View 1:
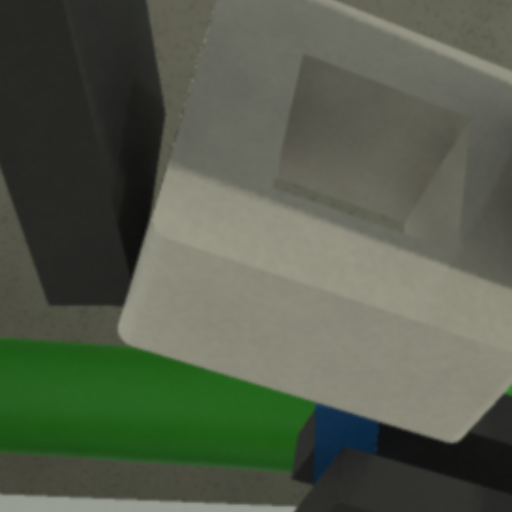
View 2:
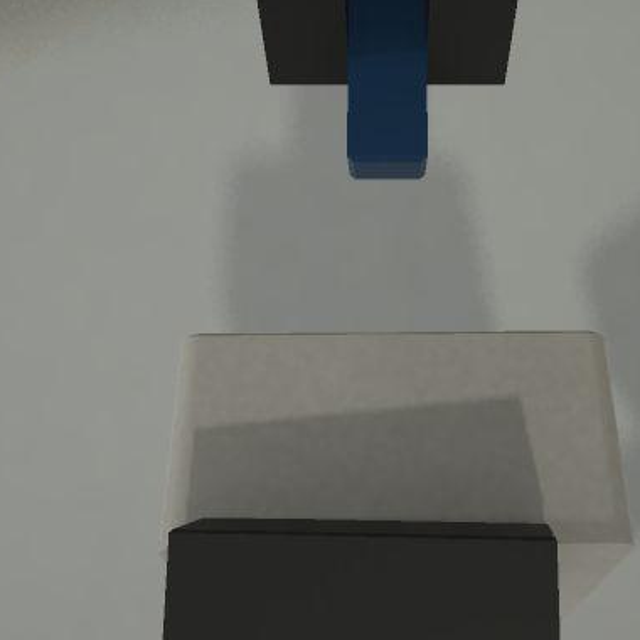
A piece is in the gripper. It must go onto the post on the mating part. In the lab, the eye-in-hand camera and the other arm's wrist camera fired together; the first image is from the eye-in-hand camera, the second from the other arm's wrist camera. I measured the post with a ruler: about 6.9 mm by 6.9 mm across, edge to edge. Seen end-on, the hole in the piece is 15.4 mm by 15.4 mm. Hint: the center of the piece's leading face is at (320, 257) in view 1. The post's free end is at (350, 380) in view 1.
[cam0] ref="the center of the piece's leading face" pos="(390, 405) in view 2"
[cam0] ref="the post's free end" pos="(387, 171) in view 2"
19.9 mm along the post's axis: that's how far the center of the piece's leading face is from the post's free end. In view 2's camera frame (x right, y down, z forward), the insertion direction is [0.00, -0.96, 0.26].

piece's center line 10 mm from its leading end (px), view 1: (357, 188)
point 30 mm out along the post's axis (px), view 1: (362, 180)
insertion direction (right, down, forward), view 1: [-0.05, 0.54, 0.84]
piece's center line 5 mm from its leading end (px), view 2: (391, 463)
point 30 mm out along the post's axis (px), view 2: (387, 534)
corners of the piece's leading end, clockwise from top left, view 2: (178, 332), (607, 328), (545, 458), (230, 461)
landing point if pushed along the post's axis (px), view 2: (390, 181)
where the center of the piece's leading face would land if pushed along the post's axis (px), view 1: (318, 379)
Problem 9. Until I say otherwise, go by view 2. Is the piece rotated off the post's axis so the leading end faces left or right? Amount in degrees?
1° left
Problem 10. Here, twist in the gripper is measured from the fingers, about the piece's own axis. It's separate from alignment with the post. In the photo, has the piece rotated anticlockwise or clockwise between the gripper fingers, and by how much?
It has rotated 7° clockwise between the fingers.
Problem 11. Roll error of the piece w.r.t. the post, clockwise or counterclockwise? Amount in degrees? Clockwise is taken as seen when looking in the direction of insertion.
1° clockwise
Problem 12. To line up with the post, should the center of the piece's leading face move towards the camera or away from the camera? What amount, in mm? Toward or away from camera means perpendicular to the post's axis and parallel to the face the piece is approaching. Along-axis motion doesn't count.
3 mm towards
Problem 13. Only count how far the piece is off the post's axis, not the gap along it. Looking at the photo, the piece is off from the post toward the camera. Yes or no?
No
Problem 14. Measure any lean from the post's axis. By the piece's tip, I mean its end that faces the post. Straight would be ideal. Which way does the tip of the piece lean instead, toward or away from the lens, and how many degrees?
Away from the lens, 18°
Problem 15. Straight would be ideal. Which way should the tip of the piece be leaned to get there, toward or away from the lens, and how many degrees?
Toward the lens, 18°
